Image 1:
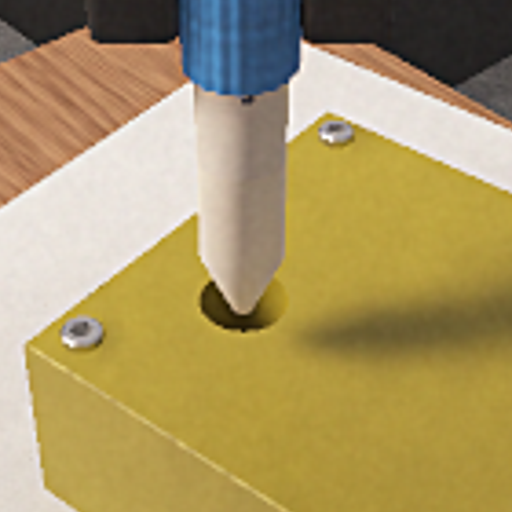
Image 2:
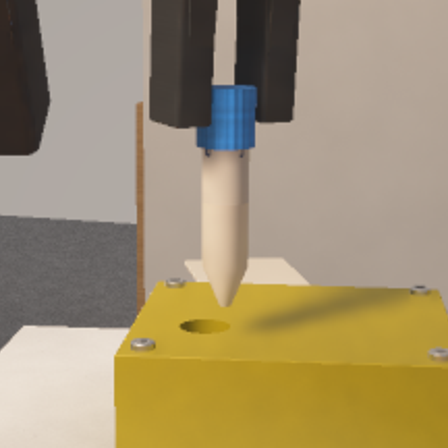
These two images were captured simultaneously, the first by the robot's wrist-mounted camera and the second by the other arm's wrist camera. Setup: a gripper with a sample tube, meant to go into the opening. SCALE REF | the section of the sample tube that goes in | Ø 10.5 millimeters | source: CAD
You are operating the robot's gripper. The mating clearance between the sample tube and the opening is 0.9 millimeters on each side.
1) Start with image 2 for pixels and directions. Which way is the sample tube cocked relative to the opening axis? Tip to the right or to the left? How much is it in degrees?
0 degrees
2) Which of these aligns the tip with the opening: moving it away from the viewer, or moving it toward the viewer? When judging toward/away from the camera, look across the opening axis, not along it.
away
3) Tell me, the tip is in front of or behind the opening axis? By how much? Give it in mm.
in front, 7.5 mm
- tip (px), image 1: (243, 306)
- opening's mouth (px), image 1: (244, 300)
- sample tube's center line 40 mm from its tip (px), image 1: (240, 37)
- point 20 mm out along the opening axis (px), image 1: (244, 184)
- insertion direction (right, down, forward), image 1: [0.00, 0.78, 0.63]
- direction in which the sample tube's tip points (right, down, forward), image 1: [0.01, 0.78, 0.63]
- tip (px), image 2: (225, 305)
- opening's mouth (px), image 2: (204, 326)
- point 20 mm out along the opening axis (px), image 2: (205, 244)
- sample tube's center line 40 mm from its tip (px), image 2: (225, 131)
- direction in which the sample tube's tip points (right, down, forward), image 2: [-0.01, 0.97, 0.25]
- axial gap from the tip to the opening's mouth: 7.2 mm
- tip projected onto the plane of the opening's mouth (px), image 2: (224, 335)
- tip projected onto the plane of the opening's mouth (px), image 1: (242, 346)
